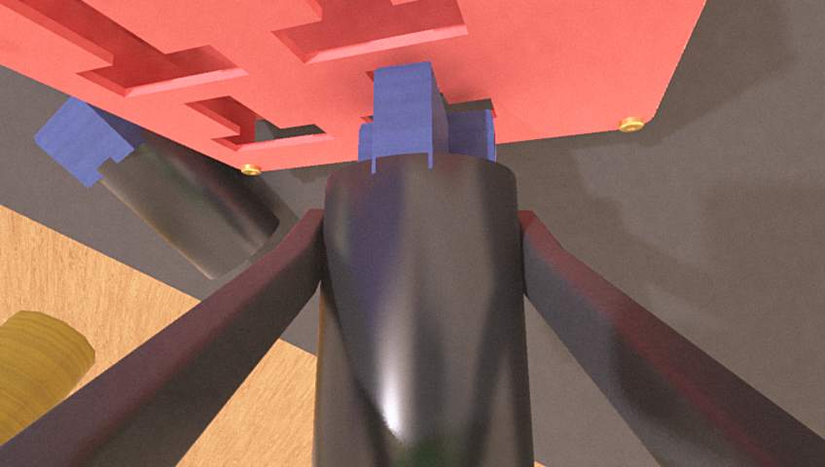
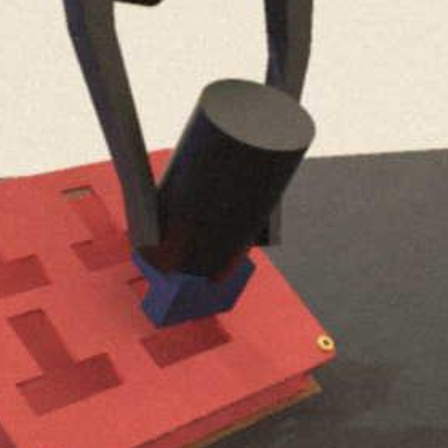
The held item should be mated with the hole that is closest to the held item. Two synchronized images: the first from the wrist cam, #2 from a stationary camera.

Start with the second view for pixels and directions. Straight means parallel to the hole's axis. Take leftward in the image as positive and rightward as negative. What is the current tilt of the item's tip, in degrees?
-5°
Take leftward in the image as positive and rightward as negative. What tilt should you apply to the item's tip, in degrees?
5°
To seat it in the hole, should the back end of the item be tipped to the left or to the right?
right
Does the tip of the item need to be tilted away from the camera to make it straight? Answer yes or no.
yes
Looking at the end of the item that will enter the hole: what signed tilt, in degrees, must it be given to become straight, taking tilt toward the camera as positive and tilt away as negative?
-4°
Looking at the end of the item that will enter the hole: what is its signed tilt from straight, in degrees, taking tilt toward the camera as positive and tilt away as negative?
4°
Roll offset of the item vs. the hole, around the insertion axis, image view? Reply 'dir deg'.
cw 5
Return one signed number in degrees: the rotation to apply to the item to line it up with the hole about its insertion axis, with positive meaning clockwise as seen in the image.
-5
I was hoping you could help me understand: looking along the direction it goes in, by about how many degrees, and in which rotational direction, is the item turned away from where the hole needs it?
5° clockwise
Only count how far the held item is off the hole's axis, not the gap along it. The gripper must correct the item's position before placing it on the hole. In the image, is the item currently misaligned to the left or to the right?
To the left
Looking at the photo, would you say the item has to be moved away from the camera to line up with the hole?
No
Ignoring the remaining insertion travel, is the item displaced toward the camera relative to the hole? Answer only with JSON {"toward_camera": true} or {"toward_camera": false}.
{"toward_camera": false}
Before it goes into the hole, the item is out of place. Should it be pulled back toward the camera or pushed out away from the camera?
Pulled back
